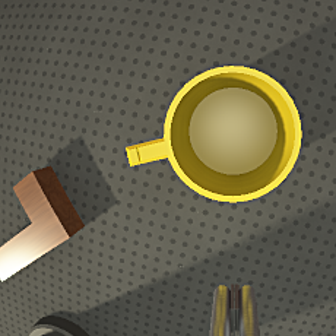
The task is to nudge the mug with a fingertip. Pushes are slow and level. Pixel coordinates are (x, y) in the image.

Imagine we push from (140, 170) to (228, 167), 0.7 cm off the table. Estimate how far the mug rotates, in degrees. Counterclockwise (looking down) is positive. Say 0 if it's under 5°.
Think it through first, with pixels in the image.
In the image, it goes mostly right.
The center of mass is at (224, 134).
The push's line passes below the center of mass.
Pushing right, below the center of mass, turns it counterclockwise.
Answer: 22
